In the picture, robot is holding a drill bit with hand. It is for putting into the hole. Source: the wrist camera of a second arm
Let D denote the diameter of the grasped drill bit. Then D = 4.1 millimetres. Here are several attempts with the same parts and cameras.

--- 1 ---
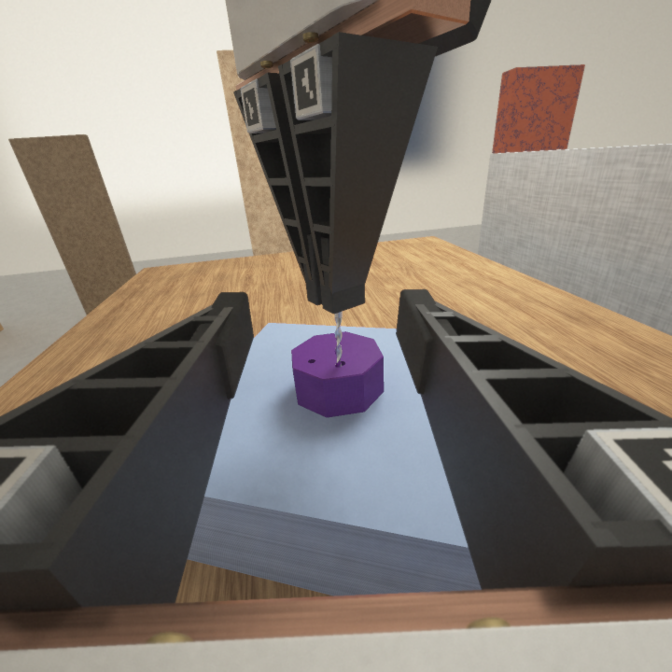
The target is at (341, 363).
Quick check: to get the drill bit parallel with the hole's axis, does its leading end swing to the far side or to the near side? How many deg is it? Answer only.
far side, 2°
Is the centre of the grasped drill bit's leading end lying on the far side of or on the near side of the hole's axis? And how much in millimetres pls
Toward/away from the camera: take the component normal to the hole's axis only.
near side, 3.4 mm
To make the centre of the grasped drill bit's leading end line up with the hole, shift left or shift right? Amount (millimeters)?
right, 1.6 mm
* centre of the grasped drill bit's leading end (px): (338, 366)
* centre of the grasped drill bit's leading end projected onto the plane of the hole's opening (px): (338, 366)
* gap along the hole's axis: 0.3 mm

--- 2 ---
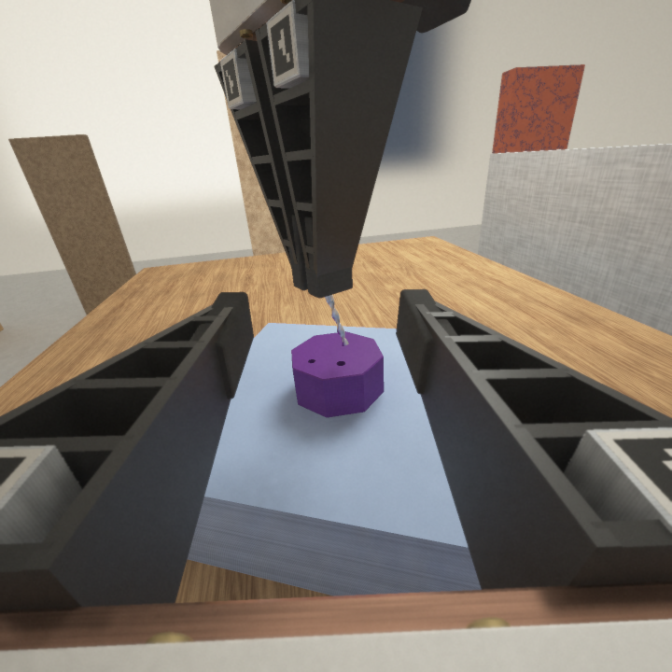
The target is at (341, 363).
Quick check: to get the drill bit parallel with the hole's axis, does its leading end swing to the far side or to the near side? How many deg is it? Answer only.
near side, 9°
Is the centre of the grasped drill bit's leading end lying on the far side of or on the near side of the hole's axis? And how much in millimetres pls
far side, 1.6 mm
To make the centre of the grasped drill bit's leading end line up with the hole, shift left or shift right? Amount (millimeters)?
left, 3.2 mm
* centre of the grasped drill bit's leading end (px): (345, 344)
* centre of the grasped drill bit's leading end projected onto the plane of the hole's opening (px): (346, 361)
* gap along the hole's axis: 11.3 mm

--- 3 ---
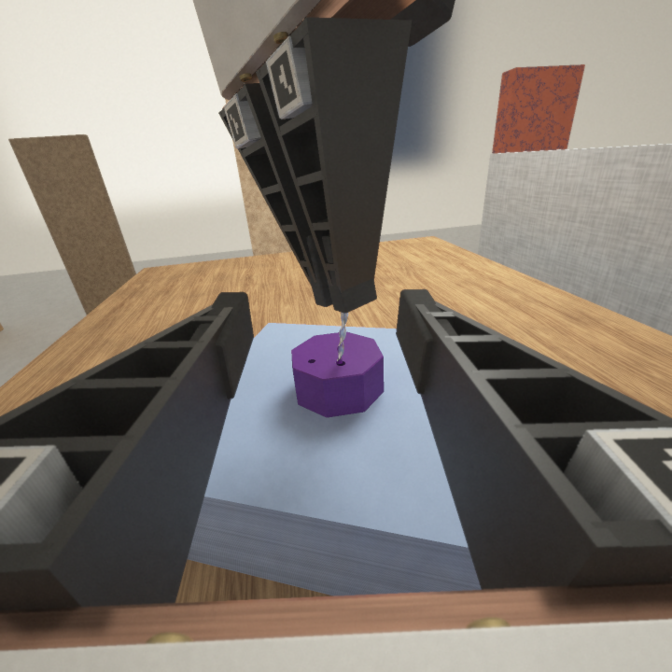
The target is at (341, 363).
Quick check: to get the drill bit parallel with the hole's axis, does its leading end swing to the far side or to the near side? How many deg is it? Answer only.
near side, 3°
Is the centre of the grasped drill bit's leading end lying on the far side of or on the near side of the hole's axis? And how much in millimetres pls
near side, 1.9 mm
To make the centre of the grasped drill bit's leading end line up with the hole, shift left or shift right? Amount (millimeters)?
right, 1.0 mm
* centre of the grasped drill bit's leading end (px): (339, 362)
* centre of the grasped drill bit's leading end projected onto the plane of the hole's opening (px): (339, 365)
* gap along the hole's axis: 1.7 mm

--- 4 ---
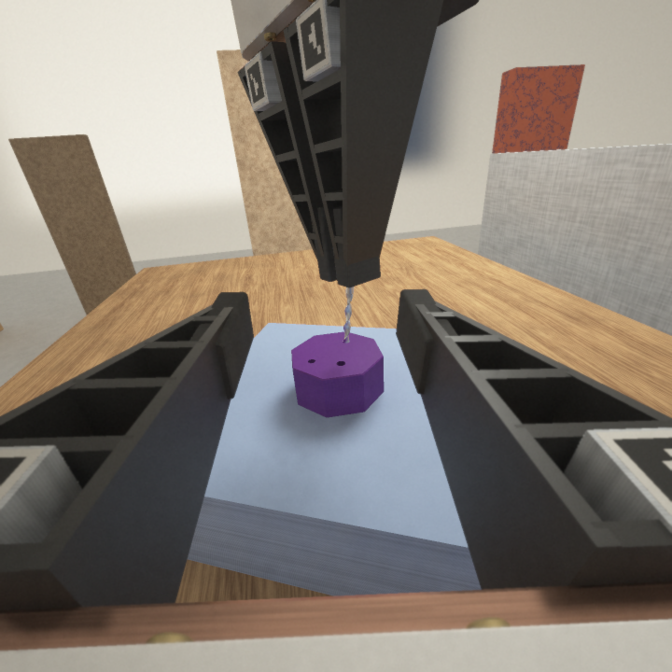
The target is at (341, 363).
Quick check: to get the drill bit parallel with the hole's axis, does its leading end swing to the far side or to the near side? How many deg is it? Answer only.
near side, 3°
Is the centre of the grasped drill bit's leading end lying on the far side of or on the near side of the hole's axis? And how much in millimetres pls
far side, 3.6 mm
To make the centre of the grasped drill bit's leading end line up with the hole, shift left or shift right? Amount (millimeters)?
left, 3.7 mm
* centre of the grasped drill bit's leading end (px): (346, 342)
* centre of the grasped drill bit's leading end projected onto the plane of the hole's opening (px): (347, 359)
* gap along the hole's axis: 11.8 mm

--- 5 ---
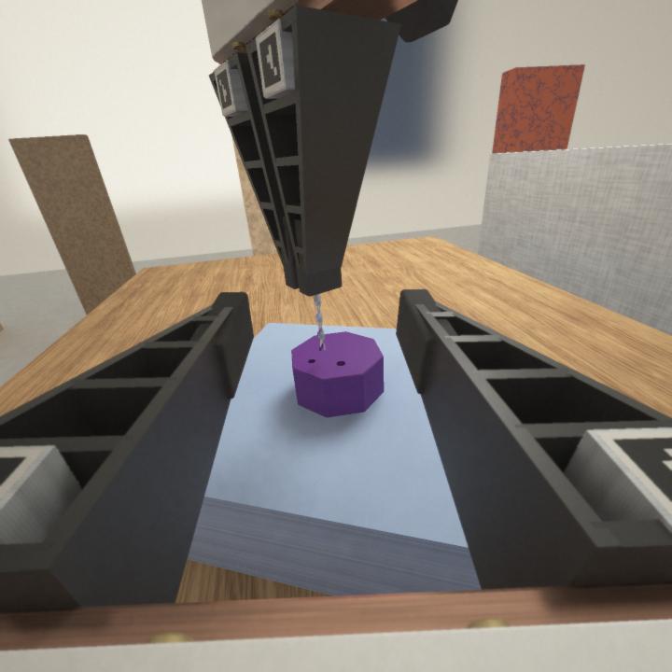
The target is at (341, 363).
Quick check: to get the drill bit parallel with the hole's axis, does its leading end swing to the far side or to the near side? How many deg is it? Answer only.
0°
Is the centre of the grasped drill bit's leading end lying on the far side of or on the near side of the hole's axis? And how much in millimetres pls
far side, 3.6 mm
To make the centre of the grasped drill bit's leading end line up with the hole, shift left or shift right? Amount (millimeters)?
right, 10.0 mm
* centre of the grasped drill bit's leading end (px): (322, 349)
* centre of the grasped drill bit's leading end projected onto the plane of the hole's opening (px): (323, 361)
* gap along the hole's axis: 8.0 mm
